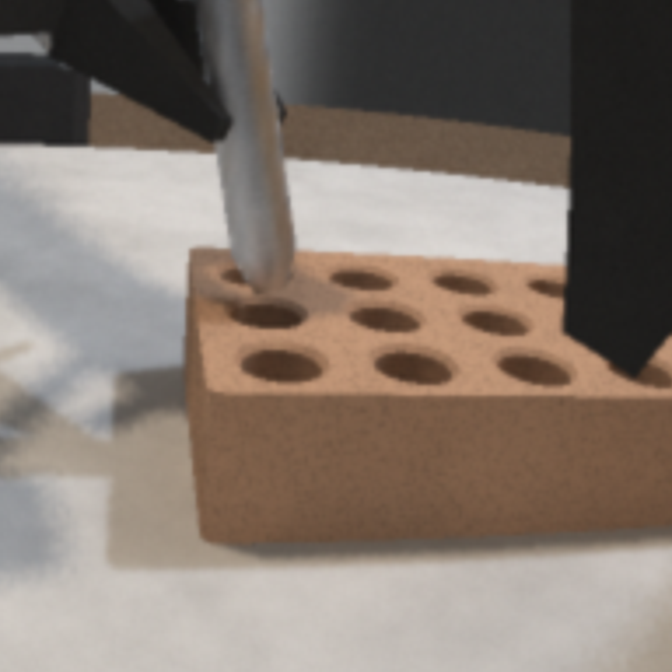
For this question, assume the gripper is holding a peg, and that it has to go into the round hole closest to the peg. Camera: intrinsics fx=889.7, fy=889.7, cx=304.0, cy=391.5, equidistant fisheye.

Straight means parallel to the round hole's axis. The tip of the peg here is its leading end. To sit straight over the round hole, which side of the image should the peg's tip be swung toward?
Left
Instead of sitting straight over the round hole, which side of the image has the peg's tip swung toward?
Right
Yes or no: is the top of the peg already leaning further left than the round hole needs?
yes
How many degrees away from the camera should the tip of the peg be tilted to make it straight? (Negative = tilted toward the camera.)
11°
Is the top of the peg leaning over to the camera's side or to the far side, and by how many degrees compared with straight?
To the far side, 11 degrees.
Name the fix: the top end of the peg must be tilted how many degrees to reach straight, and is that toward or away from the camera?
11 degrees toward the camera
